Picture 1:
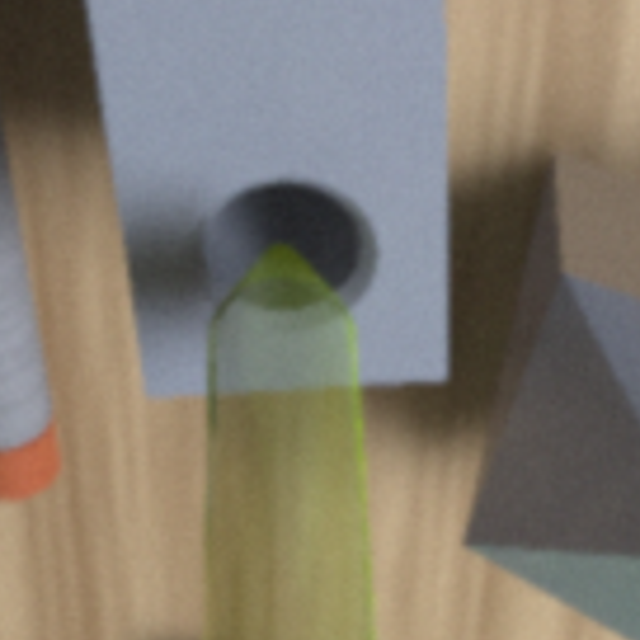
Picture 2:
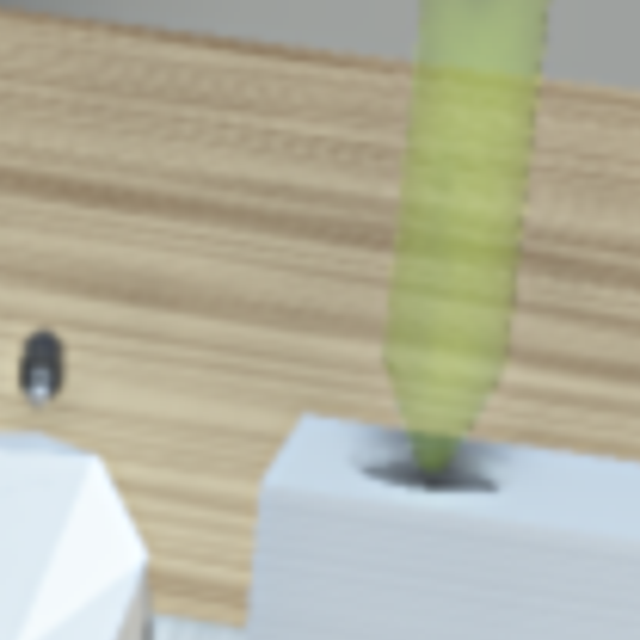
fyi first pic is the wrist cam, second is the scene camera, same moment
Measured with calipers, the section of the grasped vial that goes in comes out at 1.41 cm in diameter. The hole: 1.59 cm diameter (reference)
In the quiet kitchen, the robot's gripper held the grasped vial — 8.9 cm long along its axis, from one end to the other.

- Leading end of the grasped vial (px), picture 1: (279, 259)
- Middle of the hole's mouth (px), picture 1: (283, 257)
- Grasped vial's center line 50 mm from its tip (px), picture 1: (289, 617)
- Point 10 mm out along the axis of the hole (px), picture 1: (285, 319)
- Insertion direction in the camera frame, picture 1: [-0.03, -0.73, 0.69]
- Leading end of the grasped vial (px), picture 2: (431, 466)
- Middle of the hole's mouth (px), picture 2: (430, 469)
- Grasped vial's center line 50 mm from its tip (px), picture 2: (480, 42)
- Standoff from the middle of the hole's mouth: 0.2 mm
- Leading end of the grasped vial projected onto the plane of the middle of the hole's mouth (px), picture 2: (431, 468)
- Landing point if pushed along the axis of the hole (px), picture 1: (279, 258)
